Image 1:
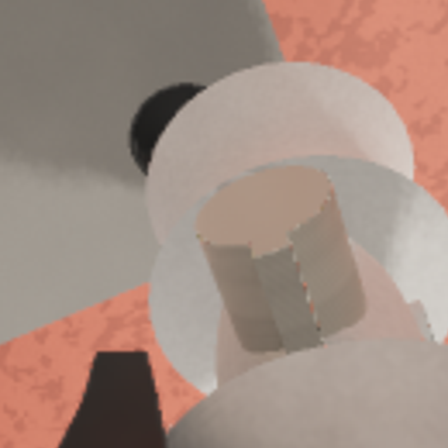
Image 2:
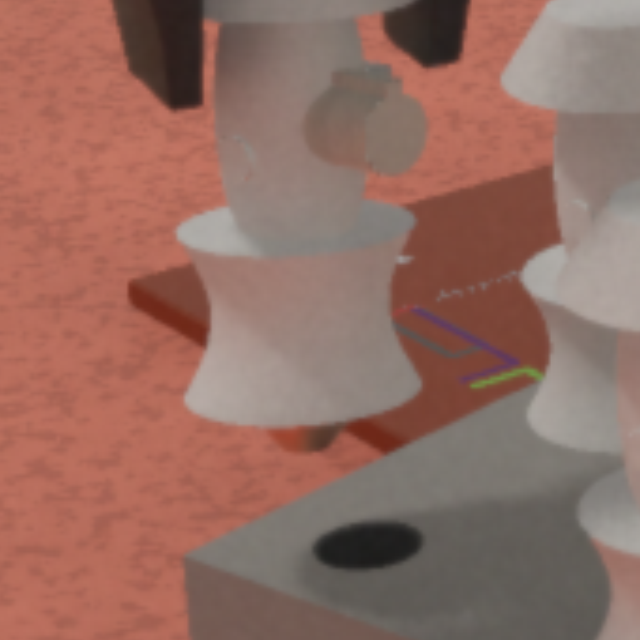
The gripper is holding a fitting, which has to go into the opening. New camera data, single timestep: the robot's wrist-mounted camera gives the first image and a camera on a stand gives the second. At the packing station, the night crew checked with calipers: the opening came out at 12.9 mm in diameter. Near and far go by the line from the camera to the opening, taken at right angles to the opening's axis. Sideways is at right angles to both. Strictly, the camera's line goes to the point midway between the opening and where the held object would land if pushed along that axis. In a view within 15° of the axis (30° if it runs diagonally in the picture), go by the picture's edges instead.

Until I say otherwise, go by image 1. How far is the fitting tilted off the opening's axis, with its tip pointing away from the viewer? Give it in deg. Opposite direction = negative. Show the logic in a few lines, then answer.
Tip at (271, 160)
30 mm back along its center line: (305, 305)
If it were straight, that would be at (327, 277)
The difference has a component of 19.0 px away from the viewer
At about 9.54 px/mm, that's 19.0 / 9.54 = 2.0 mm
Its tail end leans asin(2.0 / 30) = 4° that way, so its tip points toward the viewer
=> -4

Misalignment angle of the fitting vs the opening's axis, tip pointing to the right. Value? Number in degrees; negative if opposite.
5
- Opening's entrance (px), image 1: (183, 136)
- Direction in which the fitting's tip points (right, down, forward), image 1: [0.06, -0.59, 0.80]
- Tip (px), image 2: (306, 445)
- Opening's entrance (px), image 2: (368, 545)
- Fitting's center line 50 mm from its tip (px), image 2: (289, 58)
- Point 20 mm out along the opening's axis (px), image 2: (359, 404)
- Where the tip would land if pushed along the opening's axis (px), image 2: (315, 569)
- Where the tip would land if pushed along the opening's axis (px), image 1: (247, 112)
